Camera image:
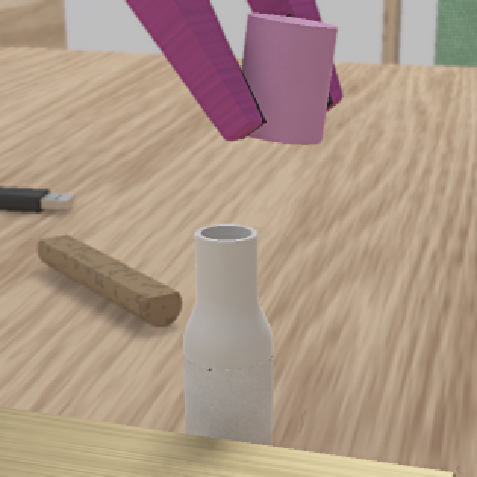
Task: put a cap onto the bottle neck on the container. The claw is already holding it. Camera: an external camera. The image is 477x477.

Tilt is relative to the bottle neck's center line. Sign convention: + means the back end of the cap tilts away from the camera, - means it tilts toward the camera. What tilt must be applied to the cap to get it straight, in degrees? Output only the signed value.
-2
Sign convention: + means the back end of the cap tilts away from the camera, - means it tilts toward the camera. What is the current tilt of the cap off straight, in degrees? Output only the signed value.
+2
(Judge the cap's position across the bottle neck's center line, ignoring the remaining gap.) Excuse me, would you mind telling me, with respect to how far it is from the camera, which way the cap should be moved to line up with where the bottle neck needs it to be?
Farther from the camera
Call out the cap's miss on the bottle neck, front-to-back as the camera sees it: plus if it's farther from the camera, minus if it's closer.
-10.6 mm
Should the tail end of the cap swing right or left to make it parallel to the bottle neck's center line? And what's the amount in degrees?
7° left
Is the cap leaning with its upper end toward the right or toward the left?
Its upper end is leaning toward the right.
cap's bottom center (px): (278, 135)
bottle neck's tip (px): (226, 232)
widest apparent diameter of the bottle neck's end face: 63 px
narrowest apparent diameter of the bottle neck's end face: 18 px
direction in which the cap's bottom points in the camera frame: [-0.14, 0.93, 0.35]
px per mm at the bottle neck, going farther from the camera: 1.1
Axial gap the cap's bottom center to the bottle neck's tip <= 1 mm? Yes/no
no
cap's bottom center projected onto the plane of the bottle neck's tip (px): (277, 245)
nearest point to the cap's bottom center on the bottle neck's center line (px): (224, 126)
